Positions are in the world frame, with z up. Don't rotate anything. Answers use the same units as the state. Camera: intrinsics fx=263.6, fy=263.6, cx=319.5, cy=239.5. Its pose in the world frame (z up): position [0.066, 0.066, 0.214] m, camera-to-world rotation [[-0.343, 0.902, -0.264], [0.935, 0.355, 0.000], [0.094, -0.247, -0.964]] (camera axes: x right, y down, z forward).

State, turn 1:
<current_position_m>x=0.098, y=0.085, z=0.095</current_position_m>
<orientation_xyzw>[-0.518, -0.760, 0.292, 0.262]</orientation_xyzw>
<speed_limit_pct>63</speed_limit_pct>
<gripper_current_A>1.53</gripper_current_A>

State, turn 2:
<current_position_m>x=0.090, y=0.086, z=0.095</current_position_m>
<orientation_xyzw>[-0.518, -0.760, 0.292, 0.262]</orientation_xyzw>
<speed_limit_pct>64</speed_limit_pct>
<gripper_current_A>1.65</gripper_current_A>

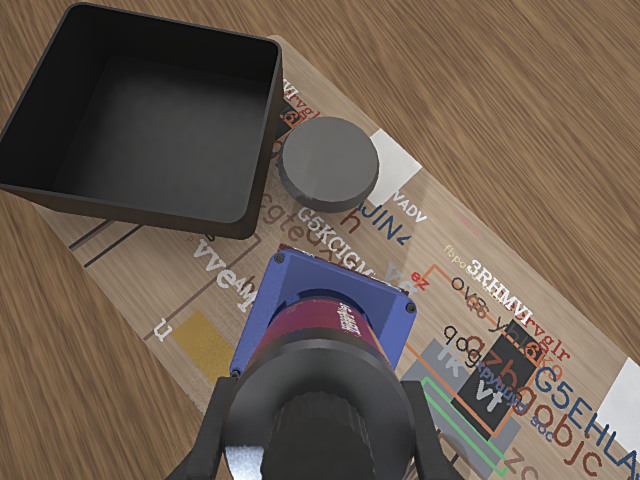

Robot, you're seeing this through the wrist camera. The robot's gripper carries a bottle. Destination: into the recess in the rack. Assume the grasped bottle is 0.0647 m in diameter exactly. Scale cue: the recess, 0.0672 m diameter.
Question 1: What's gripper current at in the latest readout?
1.65 A
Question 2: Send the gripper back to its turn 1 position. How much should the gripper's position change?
x=0.008, y=-0.001, z=0.000
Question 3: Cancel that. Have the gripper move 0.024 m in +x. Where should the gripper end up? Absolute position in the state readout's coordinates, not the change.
x=0.114, y=0.086, z=0.095
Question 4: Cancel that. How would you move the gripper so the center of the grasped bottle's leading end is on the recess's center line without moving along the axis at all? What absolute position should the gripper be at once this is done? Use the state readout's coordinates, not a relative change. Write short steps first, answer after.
Now at x=0.090, y=0.086, z=0.095
Move by x=-0.001, y=0.000, z=0.000
x: 0.090 - 0.001 = 0.089
y: 0.086 + 0.000 = 0.086
z: 0.095 + 0.000 = 0.095
=> x=0.089, y=0.086, z=0.095
